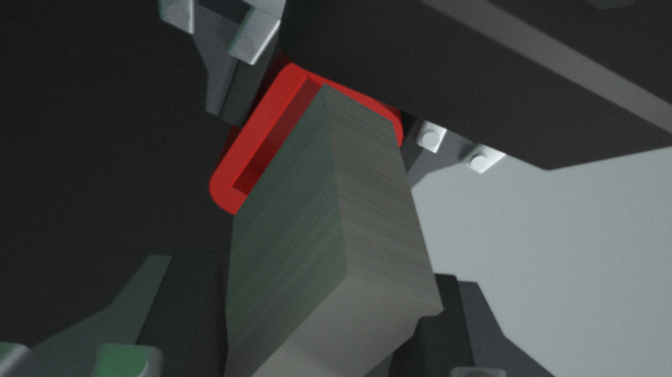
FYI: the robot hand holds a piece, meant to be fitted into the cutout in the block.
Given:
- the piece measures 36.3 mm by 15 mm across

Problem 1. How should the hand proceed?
Swing the piece's rear end 7° left and 5° to the near side, pivoting on its leading end. Move the piece 3.7 mm left and 14.2 mm to the far side. Then guide it straight in.

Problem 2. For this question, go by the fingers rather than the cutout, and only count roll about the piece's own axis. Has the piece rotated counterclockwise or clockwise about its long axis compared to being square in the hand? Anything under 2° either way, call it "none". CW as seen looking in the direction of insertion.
clockwise

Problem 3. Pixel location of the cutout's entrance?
(294, 155)

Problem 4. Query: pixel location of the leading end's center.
(308, 171)

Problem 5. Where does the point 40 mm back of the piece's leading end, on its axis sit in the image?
(319, 340)

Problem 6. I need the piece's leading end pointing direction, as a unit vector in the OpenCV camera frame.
[-0.13, -0.73, 0.67]

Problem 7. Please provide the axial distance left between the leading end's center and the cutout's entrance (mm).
28.7 mm

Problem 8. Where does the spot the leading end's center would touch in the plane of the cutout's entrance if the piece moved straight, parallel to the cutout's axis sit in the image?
(317, 108)

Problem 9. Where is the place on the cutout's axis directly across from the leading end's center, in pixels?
(281, 223)
